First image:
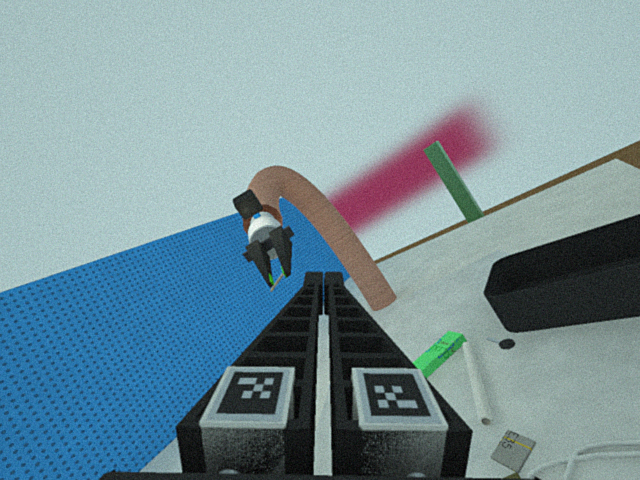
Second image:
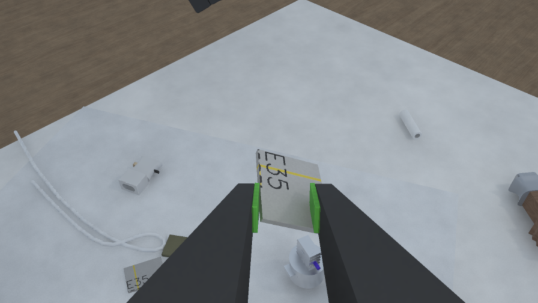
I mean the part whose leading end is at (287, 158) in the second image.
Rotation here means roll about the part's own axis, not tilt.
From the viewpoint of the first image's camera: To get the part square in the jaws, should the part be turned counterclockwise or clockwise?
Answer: Clockwise
